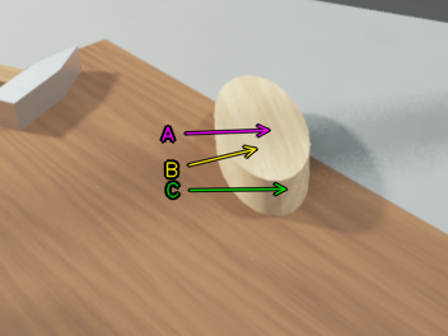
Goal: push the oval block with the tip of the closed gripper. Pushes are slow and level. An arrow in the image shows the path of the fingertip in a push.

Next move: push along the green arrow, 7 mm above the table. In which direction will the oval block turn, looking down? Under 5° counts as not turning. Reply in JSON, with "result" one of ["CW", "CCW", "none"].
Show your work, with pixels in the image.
The push goes from [189, 190] to [285, 189].
In the image, it goes mostly right.
The center of mass is at [260, 139]. Projected to the push's height, it's at [260, 147].
The push's line passes below the center of mass.
Pushing right, below the center of mass, turns it counterclockwise.
Answer: {"result": "CCW"}
